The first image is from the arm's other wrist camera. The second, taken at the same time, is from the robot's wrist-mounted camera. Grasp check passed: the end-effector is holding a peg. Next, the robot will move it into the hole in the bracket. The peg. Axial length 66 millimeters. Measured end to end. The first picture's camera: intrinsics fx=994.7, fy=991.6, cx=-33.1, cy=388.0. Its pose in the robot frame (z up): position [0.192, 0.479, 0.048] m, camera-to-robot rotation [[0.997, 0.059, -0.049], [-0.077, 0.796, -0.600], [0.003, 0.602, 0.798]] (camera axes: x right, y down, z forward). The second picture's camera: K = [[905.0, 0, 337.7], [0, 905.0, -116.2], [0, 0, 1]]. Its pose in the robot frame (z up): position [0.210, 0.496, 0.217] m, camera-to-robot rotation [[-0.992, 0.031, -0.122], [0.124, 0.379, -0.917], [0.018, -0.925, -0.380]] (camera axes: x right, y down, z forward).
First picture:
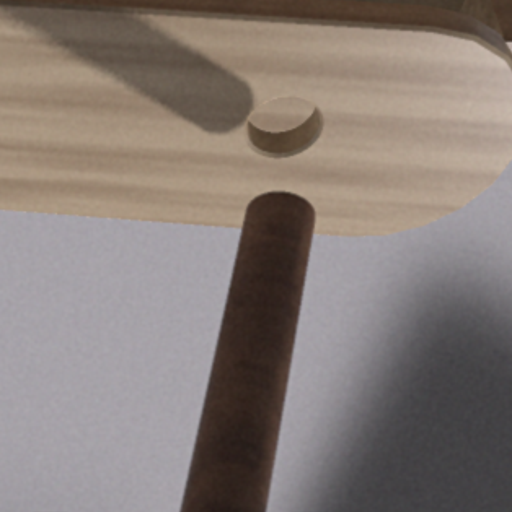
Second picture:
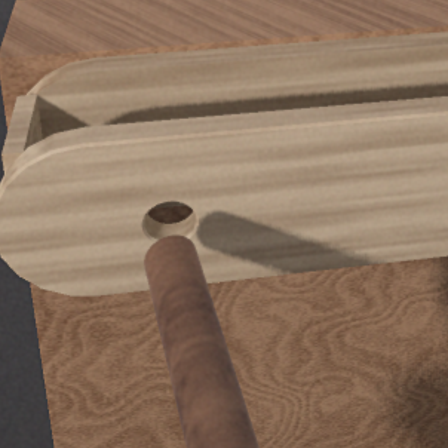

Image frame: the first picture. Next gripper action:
Swing the peg's tail end 12 degrees right, pivoting on its tip. Move the peg 1.1 mm right and 3.2 mm to the near side. Then push it straight in.
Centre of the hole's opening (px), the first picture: x=283, y=127
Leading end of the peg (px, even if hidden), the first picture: x=281, y=209
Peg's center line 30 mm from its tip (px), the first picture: x=235, y=444
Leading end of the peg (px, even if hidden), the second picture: x=169, y=253
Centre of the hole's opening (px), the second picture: x=170, y=223
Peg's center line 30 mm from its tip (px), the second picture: x=218, y=430
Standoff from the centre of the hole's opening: 9.5 mm
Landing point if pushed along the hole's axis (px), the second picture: x=169, y=205
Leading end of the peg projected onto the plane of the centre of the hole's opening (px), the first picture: x=275, y=151

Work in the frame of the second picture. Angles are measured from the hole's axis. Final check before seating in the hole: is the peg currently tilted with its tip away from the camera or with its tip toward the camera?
It is tilted with its tip 6° away from the camera.

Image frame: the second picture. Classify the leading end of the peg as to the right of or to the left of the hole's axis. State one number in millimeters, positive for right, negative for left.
-0.2
